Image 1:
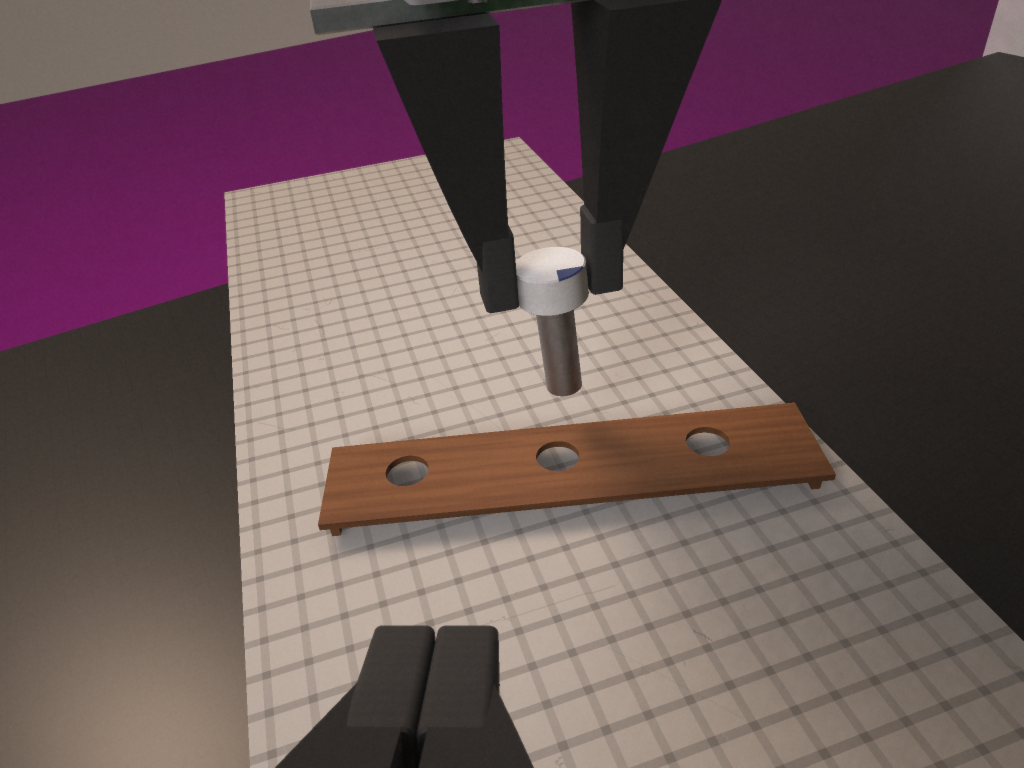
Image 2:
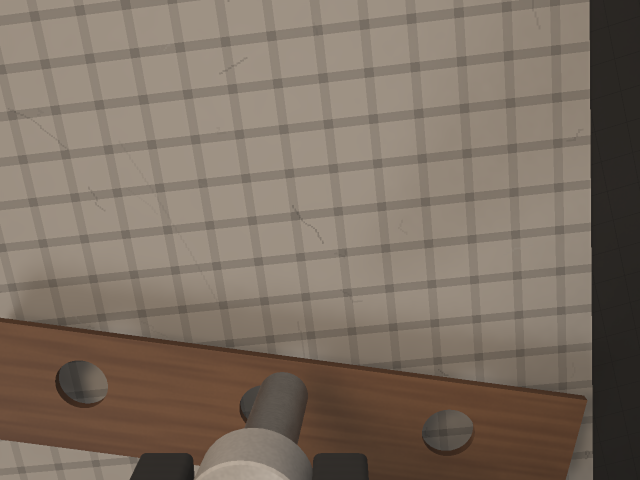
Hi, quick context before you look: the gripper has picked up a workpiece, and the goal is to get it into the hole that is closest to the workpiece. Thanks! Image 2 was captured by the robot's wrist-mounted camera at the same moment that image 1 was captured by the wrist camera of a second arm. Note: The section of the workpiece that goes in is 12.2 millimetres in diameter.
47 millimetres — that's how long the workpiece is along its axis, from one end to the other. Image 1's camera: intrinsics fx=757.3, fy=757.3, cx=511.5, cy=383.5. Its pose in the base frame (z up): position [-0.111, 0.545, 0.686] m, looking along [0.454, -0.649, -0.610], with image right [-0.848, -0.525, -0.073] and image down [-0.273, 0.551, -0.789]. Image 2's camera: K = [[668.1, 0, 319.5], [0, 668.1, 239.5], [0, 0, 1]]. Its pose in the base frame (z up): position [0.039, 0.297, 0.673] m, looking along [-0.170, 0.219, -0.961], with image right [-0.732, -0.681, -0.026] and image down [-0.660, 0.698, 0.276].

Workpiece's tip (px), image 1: (564, 385)
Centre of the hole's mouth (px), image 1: (557, 455)
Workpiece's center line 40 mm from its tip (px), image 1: (551, 284)
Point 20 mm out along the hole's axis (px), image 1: (555, 411)
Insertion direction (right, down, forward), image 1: [0.07, 0.79, 0.61]
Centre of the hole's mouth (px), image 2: (265, 408)
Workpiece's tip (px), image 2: (283, 394)
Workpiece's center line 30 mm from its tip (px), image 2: (262, 463)
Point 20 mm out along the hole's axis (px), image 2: (257, 450)
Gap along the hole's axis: 18.3 mm
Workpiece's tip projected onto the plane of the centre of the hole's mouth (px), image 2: (288, 361)
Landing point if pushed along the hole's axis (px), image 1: (565, 425)

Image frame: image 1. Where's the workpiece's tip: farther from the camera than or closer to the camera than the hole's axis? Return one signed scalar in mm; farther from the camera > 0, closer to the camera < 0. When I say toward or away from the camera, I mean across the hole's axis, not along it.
15.7

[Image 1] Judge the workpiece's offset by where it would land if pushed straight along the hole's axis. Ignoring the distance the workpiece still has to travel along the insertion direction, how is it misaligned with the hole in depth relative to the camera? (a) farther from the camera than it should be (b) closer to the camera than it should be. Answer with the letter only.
a

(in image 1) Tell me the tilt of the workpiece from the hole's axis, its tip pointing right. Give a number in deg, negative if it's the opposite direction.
4

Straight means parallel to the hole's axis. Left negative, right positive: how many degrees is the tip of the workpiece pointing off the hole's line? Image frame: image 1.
4°
